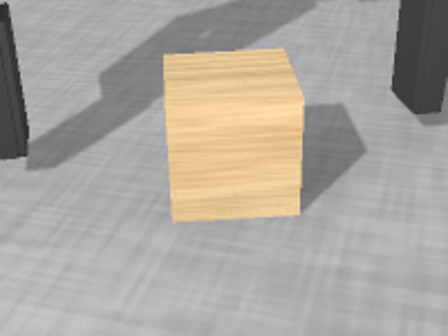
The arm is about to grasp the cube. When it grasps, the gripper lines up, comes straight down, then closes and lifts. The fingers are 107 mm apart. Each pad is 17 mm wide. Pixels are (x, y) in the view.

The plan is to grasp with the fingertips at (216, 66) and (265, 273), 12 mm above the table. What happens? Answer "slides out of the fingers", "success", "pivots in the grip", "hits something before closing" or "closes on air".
success
